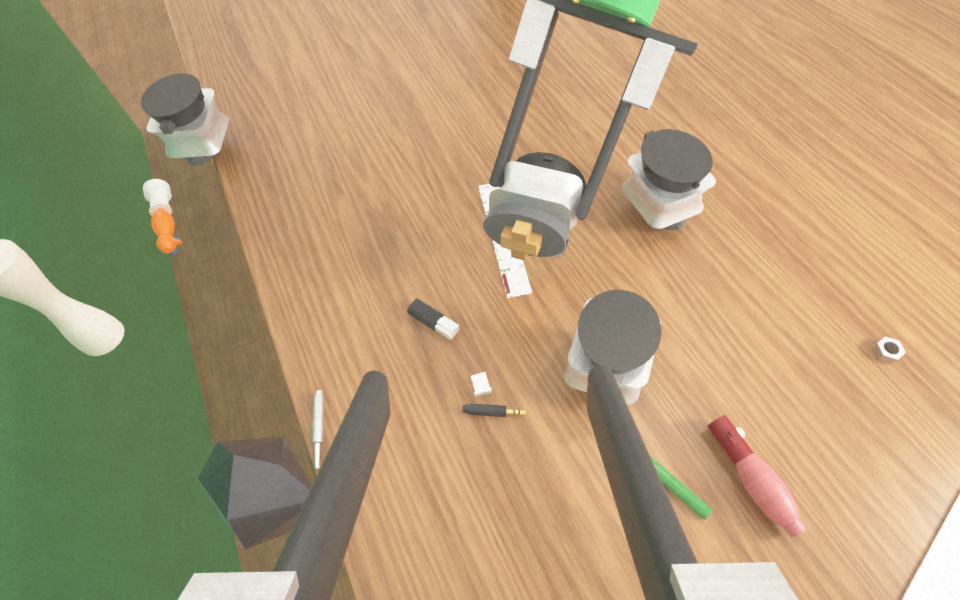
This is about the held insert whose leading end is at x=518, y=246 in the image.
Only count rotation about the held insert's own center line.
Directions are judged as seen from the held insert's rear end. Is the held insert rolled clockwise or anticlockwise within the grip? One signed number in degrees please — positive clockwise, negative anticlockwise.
9
